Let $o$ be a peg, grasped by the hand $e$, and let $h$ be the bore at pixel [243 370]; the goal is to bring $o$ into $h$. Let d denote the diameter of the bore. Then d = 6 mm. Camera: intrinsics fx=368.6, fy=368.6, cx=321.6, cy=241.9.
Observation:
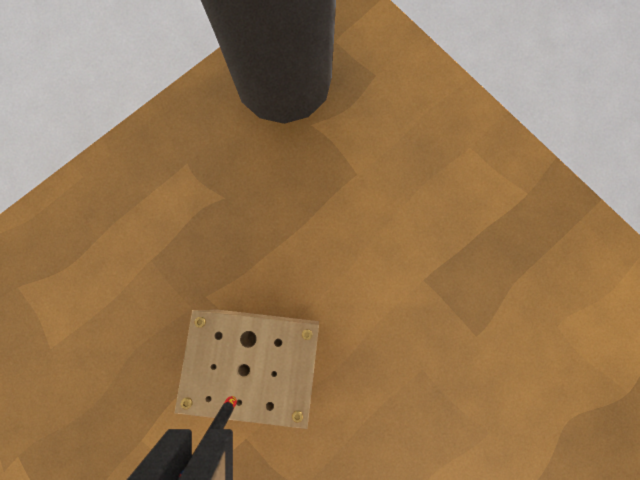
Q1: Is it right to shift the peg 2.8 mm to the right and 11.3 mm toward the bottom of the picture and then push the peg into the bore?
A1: No. That move goes the wrong way. Tilt the peg's back end 10° toward the top of the picture, pivoting on its tip. Move the peg 2.8 mm to the right and 11.3 mm toward the top of the picture. Then guide it straight in.

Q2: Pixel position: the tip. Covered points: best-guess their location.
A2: (232, 399)

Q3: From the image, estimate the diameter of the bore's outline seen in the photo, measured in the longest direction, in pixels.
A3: 13 px

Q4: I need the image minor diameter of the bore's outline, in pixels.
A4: 12 px

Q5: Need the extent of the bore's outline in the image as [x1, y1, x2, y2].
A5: [237, 364, 249, 376]

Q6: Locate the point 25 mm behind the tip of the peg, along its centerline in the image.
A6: (217, 425)

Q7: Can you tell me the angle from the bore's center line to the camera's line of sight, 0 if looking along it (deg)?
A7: 14°

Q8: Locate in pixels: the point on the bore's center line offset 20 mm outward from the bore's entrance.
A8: (234, 378)

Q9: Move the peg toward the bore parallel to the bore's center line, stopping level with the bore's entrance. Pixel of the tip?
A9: (237, 394)

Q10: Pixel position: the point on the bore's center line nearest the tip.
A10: (239, 374)
